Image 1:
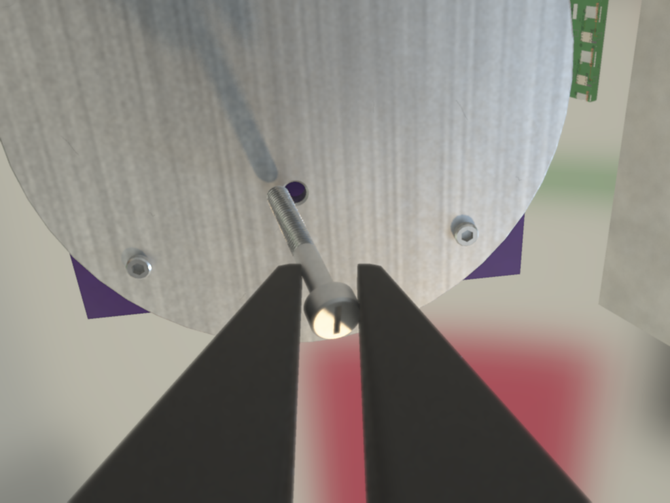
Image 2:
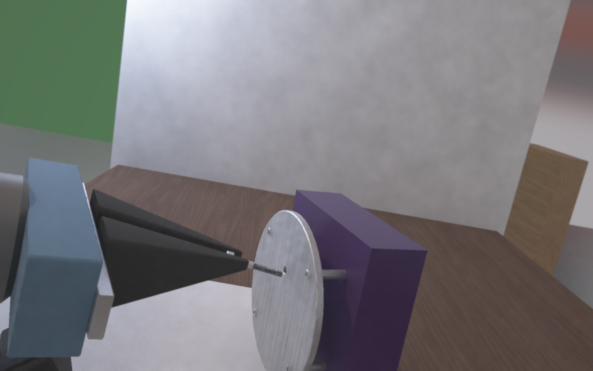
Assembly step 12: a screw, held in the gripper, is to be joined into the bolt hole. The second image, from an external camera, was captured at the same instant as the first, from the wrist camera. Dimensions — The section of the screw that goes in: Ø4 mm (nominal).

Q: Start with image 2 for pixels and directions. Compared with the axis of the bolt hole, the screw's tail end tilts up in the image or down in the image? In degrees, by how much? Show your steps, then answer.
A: Tip at [281, 274]
10 mm back along its center line: [265, 269]
If it were straight, that would be at [265, 273]
The difference has a component of 4.7 px up in the image
At about 1.81 px/mm, that's 4.7 / 1.81 = 2.6 mm
Its tail end leans asin(2.6 / 10) = 15° that way, so its tip points down in the image
Final answer: 15° up

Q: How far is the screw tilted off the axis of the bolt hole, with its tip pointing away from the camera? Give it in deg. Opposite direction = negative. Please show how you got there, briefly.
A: Tip at [281, 274]
10 mm back along its center line: [265, 269]
If it were straight, that would be at [265, 273]
The difference has a component of 0.7 px farther from the camera
At about 0.63 px/mm, that's 0.7 / 0.63 = 1.1 mm
Its tail end leans asin(1.1 / 10) = 6° that way, so its tip points closer to the camera
Final answer: -6

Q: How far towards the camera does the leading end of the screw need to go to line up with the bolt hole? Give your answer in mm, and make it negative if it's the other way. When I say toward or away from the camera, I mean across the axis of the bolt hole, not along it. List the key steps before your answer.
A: Image 2: tip at [281, 274], bolt hole at [284, 270]
Image 1: tip at [277, 194], bolt hole at [294, 193]
Let g be the gap along the axis, d the offset away from image 2's camera, and s the offset downward in image 2
s ≈ 2.3 mm
In image 2 it looks 1.5 mm out along the axis: 0.92 g + 0.38 d = 1.5
In image 1 it looks -3.1 mm across the axis (right is positive): 0.92 d - 0.4 s = -3.1
Solving: g = 2.6 mm, d = -2.4 mm
Final answer: -2.4

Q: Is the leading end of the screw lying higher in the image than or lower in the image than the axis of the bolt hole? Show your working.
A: Tip at [281, 274], bolt hole at [284, 270]
Gap along the axis ≈ 2.7 mm
Pushed straight in, it lands at [286, 274]
Its miss has a component of 4.1 px down in the image
Scale that way ≈ 1.78 px/mm
Offset = 4.1 / 1.78 = 2.3 mm
Final answer: lower
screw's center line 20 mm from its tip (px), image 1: [309, 261]
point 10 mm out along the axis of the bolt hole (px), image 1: [297, 215]
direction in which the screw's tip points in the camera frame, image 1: [-0.31, -0.58, 0.76]
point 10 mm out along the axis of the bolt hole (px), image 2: [268, 269]
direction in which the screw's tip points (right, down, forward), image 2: [0.92, 0.31, 0.24]
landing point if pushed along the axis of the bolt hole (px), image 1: [276, 189]
